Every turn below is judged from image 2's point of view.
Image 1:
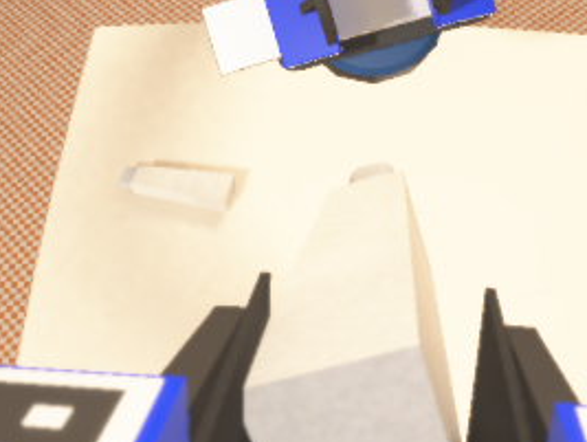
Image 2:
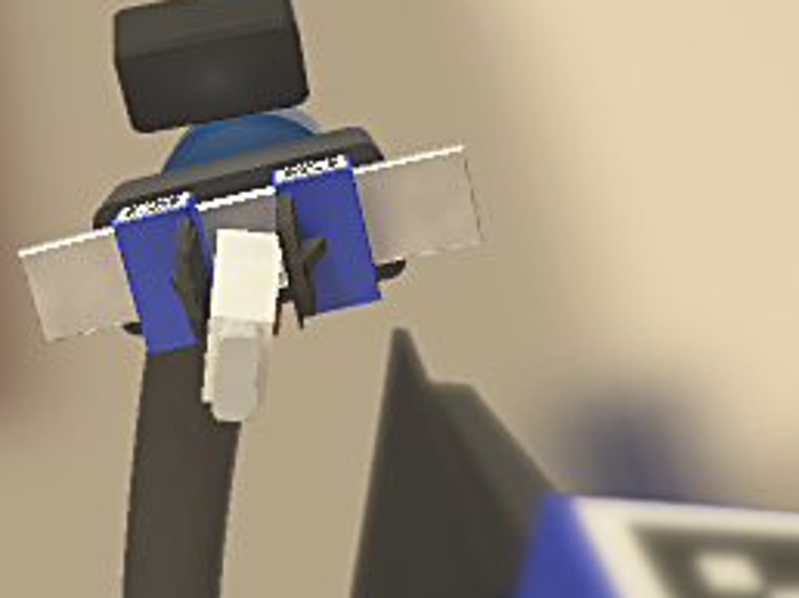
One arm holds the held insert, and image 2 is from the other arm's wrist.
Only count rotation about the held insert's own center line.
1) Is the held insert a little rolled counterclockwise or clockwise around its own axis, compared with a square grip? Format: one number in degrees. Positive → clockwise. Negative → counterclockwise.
20
